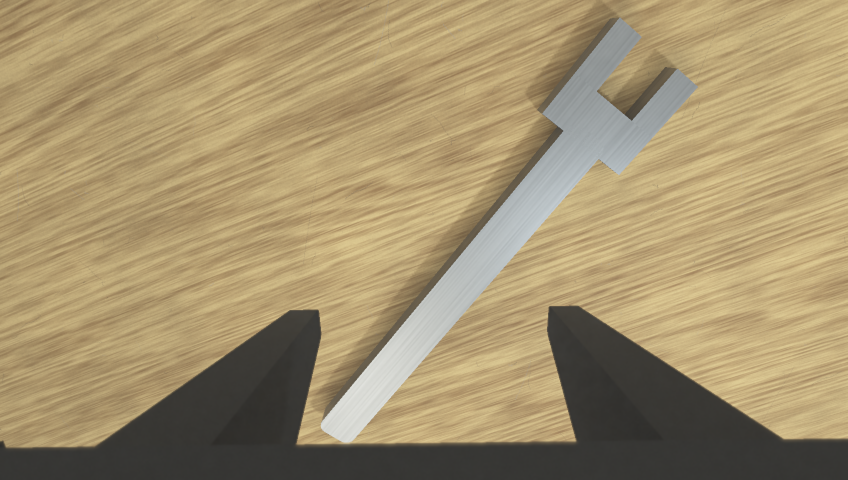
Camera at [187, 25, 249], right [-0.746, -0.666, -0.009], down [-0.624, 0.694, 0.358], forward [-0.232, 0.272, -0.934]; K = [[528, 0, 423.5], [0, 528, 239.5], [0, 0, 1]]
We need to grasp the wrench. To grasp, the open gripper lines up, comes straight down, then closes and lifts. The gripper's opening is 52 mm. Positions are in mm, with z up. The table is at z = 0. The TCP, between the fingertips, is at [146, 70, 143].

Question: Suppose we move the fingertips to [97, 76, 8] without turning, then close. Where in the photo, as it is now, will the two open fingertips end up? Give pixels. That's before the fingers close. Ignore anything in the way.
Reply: [443, 251] and [549, 249]

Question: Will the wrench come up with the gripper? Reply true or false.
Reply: false

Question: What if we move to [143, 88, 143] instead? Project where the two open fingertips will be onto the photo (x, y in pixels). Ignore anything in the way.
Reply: [280, 378] and [497, 376]

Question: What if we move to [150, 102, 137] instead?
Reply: [235, 381] and [438, 379]

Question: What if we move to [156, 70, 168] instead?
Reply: [249, 357] and [537, 353]
